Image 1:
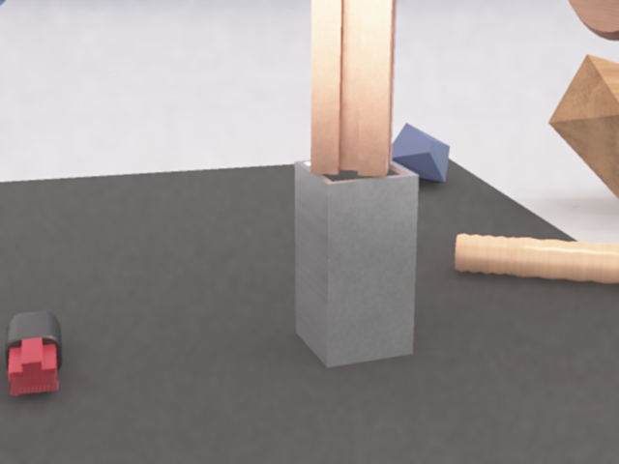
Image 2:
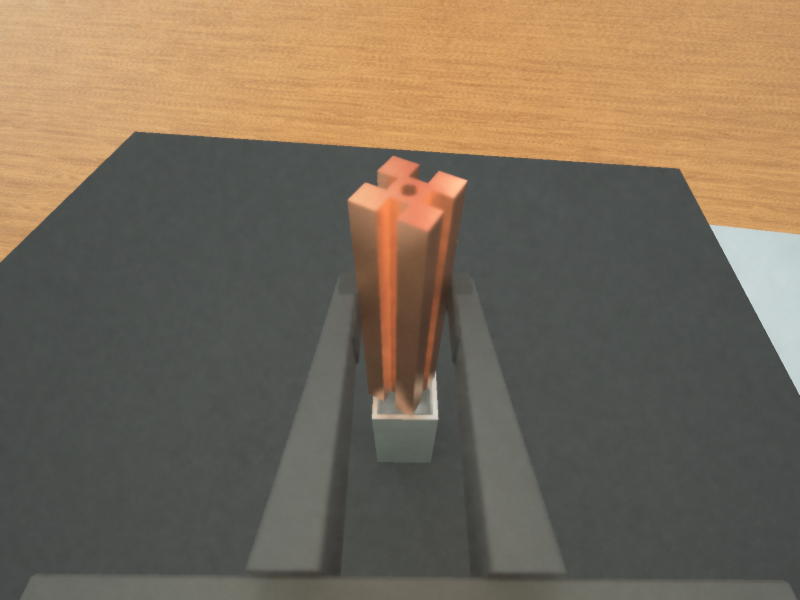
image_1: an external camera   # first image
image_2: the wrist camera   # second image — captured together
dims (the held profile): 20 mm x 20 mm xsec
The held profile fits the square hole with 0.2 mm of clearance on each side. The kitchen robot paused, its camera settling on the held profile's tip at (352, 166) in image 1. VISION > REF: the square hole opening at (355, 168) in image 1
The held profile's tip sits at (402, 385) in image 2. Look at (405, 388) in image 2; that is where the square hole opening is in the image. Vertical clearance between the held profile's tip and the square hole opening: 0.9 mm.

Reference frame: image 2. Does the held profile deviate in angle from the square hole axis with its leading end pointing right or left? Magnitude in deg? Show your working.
Leading end at (402, 385)
50 mm back along its center line: (404, 313)
If it were straight, that would be at (402, 311)
The difference has a component of 1.9 px right
At about 3.15 px/mm, that's 1.9 / 3.15 = 0.6 mm
Its top leans asin(0.6 / 50) = 1° that way, so its leading end points left
Answer: left, 1 degree
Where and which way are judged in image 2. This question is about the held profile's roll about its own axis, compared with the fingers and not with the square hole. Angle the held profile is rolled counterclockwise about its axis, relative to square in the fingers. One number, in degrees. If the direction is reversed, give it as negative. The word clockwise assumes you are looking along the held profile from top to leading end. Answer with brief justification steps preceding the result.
Across its leading end, its midline runs from (381, 374) to (423, 396)
Square in the fingers, that would run from (377, 384) to (426, 385)
So it's rolled about 29° clockwise
Answer: -29
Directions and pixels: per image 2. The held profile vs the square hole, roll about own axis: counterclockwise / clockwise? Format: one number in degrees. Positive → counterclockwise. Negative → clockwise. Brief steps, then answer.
Across its leading end, its midline runs from (381, 374) to (423, 396)
Matched to the square hole, that would run from (377, 384) to (426, 385)
So it's rolled about 29° clockwise
Answer: -29
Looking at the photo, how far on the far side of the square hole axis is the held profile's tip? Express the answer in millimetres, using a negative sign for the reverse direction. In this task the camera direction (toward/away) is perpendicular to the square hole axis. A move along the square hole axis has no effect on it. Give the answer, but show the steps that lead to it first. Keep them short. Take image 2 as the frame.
Image 2: leading end at (402, 385), square hole at (405, 388)
Image 1: leading end at (352, 166), square hole at (355, 168)
Let g be the gap along the axis, d the offset away from image 2's camera, and s the offset to the right in image 2
s ≈ -1.2 mm
In image 2 it looks 1.6 mm out along the axis: 0.45 g + 0.89 d + 0.01 s = 1.6
In image 1 it looks 0.4 mm out along the axis: 0.97 g - 0.09 d + 0.23 s = 0.4
Solving: g = 0.8 mm, d = 1.4 mm
Answer: 1.4
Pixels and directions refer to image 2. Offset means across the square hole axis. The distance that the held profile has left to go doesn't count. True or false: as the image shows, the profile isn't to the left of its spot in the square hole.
False
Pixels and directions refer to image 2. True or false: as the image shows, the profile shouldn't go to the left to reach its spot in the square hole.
True
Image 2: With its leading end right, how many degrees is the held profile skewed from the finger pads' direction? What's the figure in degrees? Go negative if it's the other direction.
-1
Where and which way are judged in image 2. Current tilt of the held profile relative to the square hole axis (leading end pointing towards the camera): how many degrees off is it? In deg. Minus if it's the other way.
-1
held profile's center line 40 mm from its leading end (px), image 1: (355, 17)
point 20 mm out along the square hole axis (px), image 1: (355, 95)
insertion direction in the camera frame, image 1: [0.00, 0.95, 0.31]
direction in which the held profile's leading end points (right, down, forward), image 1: [-0.01, 0.96, 0.29]
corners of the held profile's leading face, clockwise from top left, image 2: (393, 356), (434, 376), (411, 416), (368, 393)
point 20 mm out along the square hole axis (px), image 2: (405, 364)
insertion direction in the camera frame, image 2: [0.00, 0.63, 0.78]
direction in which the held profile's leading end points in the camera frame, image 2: [-0.01, 0.62, 0.79]
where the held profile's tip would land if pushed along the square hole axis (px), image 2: (402, 386)
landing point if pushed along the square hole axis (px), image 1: (352, 169)
